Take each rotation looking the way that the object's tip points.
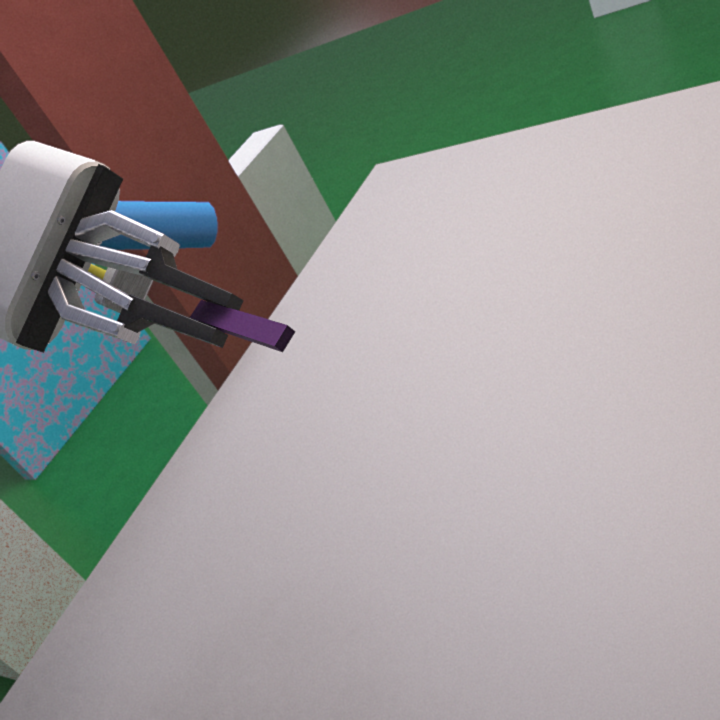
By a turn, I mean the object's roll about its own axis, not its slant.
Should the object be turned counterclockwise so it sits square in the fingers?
No
